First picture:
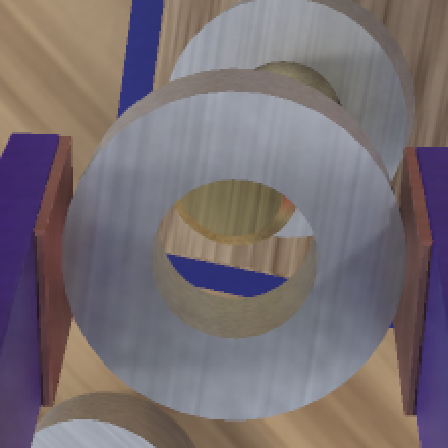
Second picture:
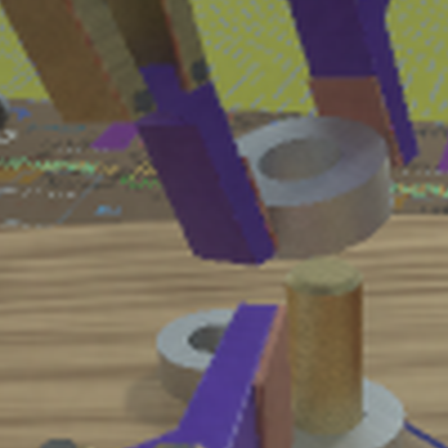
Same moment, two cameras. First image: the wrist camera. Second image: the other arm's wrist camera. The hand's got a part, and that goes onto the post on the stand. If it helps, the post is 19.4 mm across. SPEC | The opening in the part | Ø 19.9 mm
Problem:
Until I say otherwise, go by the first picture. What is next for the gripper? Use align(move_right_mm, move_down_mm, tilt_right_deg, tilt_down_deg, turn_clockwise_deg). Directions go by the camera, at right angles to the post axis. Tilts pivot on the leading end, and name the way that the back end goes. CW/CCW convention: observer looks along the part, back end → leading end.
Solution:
align(-4.6, -0.8, -11, 0, 0)
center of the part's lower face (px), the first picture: (236, 225)
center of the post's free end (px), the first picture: (230, 183)
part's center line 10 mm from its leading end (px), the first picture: (235, 248)
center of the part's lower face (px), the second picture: (308, 211)
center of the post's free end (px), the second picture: (323, 270)
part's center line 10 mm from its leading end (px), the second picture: (302, 175)
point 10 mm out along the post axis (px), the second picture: (323, 234)
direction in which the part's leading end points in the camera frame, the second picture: [0.05, 0.80, 0.60]
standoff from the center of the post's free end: 17.4 mm
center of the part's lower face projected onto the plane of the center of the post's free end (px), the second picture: (309, 276)
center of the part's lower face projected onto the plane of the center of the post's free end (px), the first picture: (262, 190)
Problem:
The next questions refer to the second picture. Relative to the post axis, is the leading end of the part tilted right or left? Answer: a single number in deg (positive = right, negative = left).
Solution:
7
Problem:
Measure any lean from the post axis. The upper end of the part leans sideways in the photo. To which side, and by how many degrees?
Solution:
Left, 7°
